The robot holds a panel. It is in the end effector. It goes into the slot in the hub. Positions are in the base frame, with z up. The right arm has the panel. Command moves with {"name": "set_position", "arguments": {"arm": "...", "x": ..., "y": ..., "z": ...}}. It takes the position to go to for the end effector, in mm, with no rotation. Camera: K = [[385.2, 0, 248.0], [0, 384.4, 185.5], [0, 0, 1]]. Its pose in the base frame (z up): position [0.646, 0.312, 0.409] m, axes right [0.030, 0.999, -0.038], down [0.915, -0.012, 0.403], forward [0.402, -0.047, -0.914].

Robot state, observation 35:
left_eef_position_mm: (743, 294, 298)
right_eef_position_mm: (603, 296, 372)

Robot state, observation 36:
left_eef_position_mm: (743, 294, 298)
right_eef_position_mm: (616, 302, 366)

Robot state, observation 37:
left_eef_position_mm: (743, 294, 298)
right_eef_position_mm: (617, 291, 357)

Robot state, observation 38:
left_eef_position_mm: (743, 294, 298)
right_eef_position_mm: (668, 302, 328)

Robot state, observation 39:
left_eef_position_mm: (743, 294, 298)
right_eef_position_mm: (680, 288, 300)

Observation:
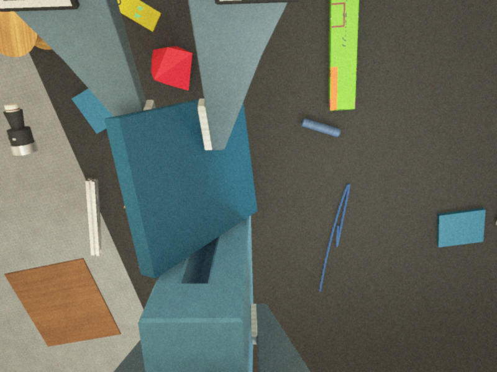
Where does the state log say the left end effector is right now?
(743, 294, 298)
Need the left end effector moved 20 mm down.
{"name": "set_position", "arguments": {"arm": "left", "x": 743, "y": 294, "z": 278}}
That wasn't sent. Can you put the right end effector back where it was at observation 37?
{"name": "set_position", "arguments": {"arm": "right", "x": 617, "y": 291, "z": 357}}
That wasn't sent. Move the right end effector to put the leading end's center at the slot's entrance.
{"name": "set_position", "arguments": {"arm": "right", "x": 681, "y": 287, "z": 297}}
